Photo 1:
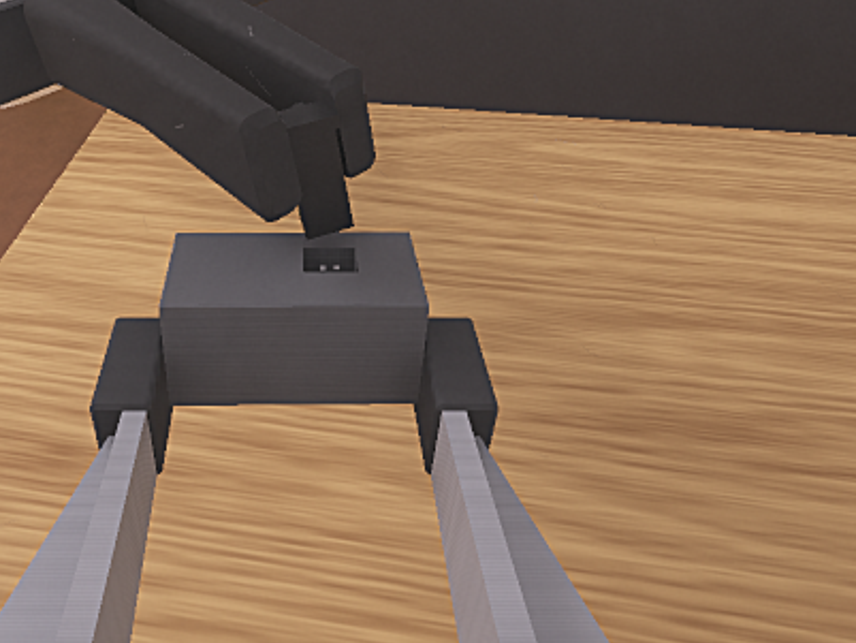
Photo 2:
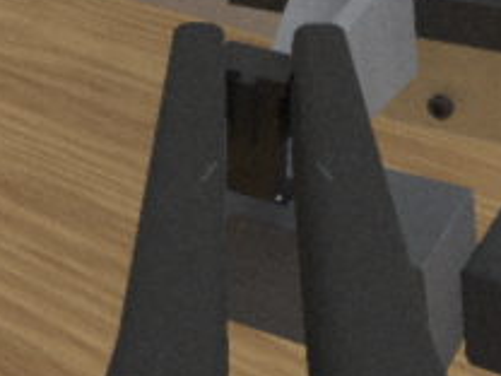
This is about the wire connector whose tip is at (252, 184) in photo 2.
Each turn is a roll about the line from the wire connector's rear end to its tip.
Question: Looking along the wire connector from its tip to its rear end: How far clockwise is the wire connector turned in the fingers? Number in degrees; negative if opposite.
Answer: -21
